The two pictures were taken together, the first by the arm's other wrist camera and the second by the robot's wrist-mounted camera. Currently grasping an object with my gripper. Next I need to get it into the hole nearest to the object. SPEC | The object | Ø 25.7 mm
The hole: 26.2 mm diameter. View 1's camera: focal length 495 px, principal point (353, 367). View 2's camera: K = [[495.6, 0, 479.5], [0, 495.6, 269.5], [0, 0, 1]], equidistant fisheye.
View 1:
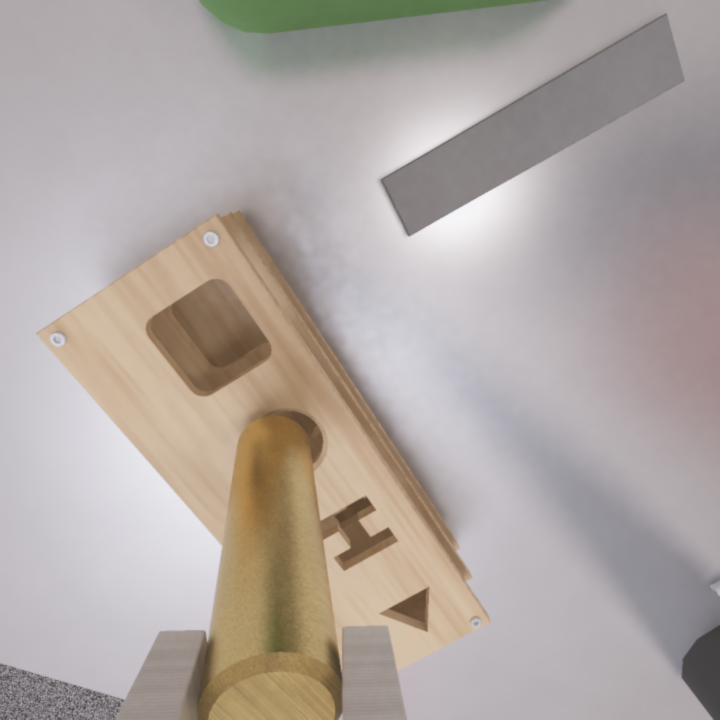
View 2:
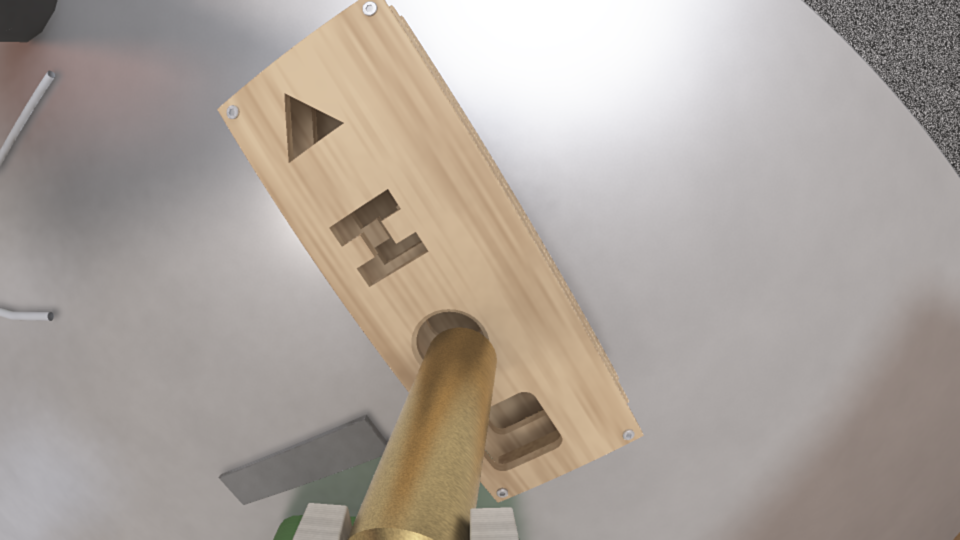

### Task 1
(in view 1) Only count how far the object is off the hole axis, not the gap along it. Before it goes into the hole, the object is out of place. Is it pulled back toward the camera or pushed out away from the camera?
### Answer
Pulled back
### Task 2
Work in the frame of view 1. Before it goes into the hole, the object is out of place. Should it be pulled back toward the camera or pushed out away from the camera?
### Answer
Pushed out
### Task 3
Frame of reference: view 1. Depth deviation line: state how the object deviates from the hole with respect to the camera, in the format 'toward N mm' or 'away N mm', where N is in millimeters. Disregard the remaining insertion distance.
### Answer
toward 1 mm
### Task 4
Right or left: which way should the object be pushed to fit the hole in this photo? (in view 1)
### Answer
It should be pushed to the right.
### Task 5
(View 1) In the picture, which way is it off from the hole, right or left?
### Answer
left
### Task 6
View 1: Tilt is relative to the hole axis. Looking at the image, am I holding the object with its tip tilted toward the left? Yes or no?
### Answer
Yes
